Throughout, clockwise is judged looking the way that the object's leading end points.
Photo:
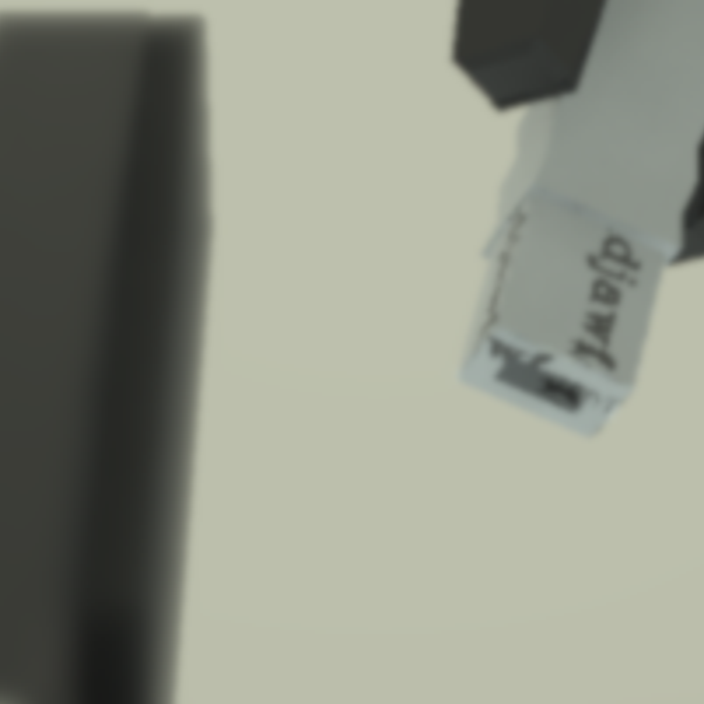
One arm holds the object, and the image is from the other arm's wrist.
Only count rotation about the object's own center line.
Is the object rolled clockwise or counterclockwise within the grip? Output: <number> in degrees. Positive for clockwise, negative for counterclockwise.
31
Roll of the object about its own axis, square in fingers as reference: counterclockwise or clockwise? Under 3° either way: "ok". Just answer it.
Clockwise
